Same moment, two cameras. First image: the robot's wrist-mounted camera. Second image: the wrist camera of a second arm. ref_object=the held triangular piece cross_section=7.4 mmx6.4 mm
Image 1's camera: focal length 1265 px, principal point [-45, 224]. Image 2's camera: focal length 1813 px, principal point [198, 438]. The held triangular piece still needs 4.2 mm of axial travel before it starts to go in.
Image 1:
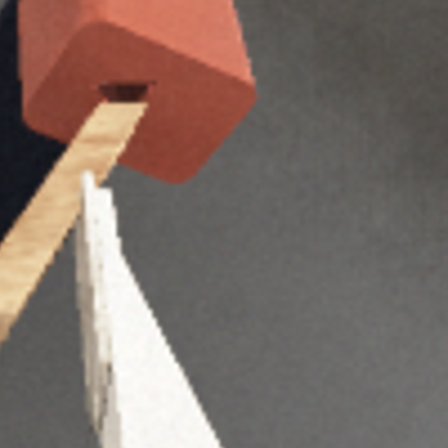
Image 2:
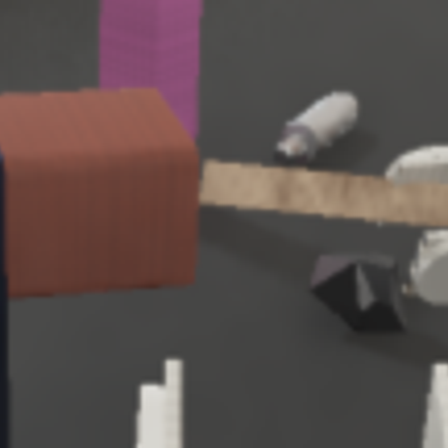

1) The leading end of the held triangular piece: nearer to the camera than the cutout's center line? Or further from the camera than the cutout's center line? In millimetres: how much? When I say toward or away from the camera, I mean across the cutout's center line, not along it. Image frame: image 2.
0.0 mm

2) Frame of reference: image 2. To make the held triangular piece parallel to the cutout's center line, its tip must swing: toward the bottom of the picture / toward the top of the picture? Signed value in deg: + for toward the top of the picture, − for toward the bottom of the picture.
-9

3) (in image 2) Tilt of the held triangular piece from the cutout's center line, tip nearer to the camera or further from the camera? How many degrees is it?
Further, 23°

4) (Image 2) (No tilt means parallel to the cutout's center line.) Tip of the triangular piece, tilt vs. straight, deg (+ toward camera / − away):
-23°
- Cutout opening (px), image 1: [123, 97]
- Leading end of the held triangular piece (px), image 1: [125, 115]
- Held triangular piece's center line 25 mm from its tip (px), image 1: [75, 192]
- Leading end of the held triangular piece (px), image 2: [203, 188]
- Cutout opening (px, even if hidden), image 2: [177, 189]
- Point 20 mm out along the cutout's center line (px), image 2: [299, 181]
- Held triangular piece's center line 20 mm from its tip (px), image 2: [329, 200]
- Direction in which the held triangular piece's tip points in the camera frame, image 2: [-0.98, -0.11, 0.14]
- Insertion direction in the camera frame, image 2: [-0.97, 0.10, -0.23]
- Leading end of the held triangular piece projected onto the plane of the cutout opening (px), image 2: [177, 190]
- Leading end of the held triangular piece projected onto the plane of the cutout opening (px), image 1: [122, 98]

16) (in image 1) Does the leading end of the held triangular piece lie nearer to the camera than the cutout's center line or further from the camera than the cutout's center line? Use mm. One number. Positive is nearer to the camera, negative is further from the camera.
-0.1

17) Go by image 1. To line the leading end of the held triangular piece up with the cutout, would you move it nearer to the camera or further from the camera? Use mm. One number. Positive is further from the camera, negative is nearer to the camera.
-0.1
